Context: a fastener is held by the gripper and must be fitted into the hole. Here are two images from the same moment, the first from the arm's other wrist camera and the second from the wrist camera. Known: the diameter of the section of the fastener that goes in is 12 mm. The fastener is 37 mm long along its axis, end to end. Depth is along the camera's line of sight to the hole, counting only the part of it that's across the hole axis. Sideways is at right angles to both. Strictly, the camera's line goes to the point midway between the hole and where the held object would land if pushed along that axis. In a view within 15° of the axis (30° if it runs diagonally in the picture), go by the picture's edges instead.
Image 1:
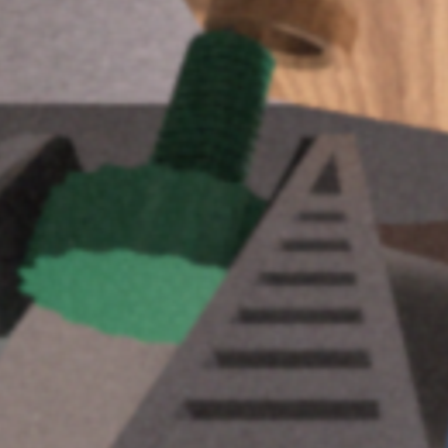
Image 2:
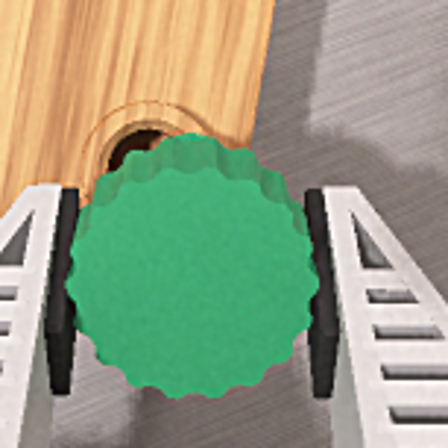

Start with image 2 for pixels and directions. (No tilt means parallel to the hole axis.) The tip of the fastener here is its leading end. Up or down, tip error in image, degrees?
Up 15°
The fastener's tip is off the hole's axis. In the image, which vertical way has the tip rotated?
Up
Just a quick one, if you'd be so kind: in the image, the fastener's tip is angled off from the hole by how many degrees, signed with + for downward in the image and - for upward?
-15°
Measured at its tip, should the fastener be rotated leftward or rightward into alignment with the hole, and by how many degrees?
Leftward, 8°
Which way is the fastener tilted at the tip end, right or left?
Right
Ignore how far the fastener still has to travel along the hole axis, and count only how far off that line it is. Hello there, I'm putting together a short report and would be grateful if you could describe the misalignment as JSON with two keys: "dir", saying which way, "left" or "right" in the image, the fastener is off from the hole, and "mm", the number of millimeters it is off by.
{"dir": "right", "mm": 6.0}
